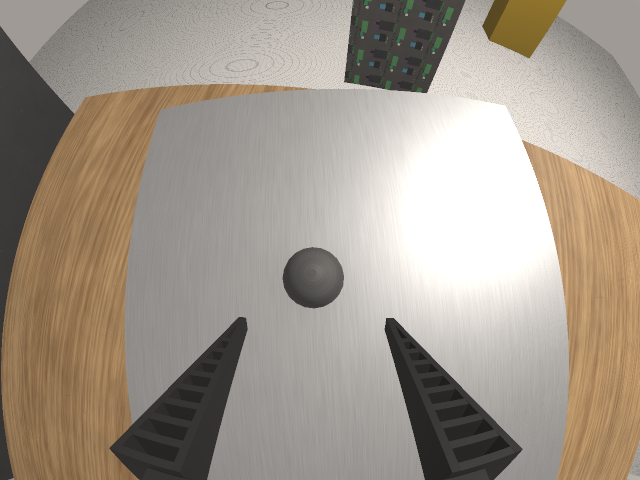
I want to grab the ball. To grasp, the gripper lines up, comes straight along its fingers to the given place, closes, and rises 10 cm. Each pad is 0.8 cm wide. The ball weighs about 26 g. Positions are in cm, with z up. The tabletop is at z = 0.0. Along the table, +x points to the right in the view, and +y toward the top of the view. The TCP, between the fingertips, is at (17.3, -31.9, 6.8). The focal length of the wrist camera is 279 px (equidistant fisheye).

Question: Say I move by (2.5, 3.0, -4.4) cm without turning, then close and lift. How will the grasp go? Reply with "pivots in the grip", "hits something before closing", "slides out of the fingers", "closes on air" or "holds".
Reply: hits something before closing
